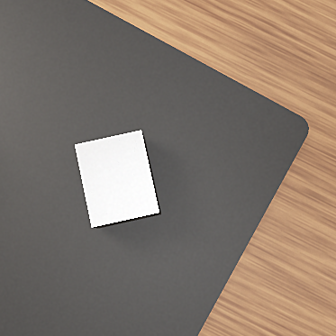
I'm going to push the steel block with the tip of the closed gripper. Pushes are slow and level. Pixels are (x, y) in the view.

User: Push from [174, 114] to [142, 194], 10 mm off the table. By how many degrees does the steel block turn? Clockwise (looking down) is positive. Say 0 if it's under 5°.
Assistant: 18
